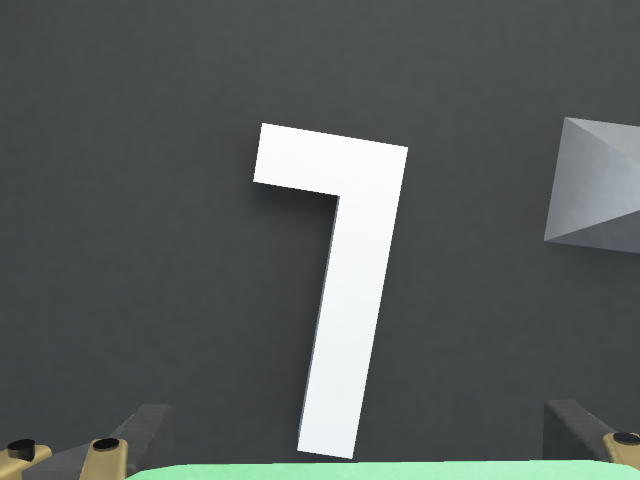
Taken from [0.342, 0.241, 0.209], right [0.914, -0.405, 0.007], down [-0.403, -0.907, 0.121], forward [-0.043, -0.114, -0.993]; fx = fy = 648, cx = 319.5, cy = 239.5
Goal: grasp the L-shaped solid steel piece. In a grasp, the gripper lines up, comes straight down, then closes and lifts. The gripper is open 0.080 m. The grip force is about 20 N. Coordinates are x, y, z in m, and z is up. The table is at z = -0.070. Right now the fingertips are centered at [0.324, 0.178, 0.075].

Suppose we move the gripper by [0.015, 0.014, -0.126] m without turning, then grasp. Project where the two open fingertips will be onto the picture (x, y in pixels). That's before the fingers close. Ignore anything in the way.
[260, 275] and [456, 273]

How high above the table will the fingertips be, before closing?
0.018 m

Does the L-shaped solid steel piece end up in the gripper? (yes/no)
yes
